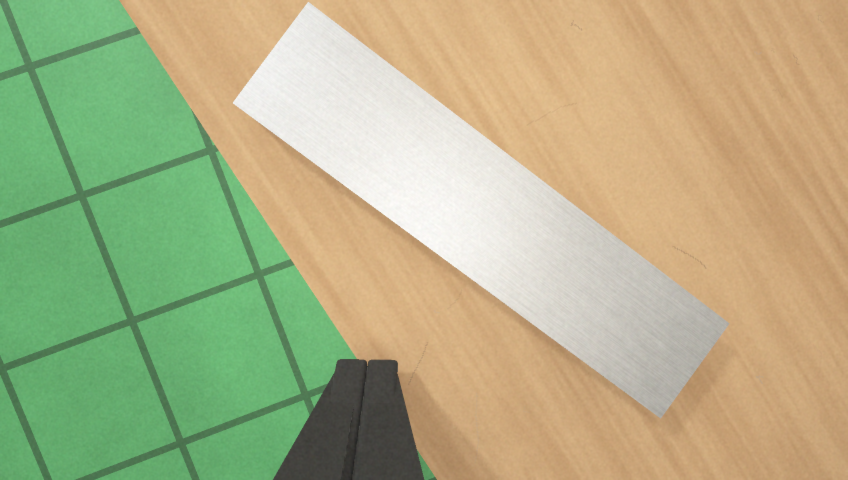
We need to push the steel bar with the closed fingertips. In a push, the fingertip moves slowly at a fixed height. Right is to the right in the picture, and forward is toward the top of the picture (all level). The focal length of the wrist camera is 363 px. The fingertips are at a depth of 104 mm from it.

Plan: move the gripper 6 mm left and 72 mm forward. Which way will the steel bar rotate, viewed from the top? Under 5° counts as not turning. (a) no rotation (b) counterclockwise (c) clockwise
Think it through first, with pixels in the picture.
The push goes from (368, 369) to (345, 116).
In the picture, it goes mostly up.
The center of mass is at (485, 218).
The push's line passes left of the center of mass.
Pushing up, left of the center of mass, turns it clockwise.
Answer: c
